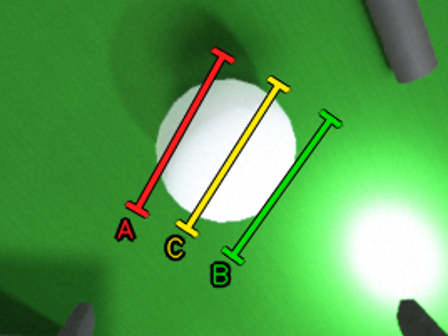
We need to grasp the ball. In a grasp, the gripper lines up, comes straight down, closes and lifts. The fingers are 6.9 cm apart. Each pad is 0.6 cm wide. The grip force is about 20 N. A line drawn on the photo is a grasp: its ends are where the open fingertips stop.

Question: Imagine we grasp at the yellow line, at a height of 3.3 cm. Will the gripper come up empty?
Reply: No.
